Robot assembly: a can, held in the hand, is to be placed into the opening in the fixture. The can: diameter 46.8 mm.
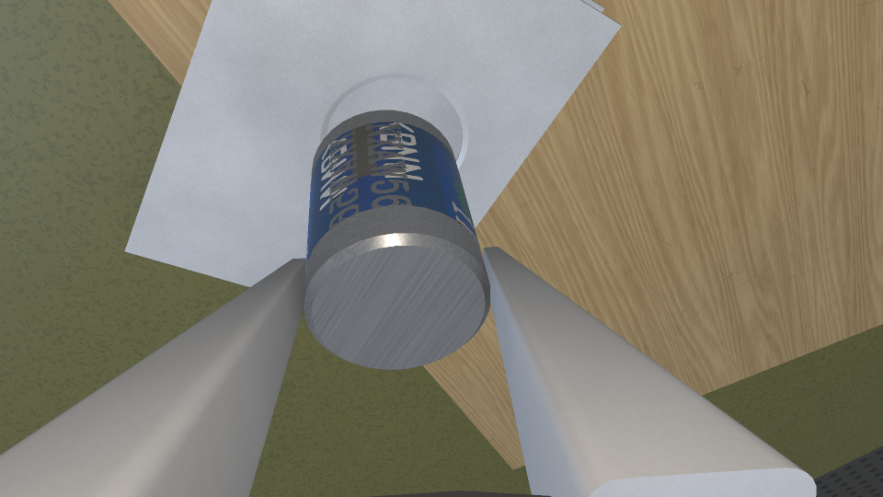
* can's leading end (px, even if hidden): x=384, y=172
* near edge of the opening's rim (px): x=386, y=80
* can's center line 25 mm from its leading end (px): x=389, y=217
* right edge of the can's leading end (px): x=449, y=163
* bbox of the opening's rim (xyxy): [326, 79, 462, 199]
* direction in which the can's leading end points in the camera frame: [-0.13, -0.63, 0.77]
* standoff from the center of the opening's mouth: 23.1 mm
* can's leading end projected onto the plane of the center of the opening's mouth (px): x=379, y=137

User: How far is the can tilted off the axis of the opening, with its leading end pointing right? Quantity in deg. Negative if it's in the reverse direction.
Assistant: 1

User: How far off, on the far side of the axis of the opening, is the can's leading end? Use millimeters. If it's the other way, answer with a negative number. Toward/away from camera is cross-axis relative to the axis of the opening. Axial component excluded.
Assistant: -3.5

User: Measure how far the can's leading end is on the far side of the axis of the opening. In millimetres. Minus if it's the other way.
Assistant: -3.5
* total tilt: 1°
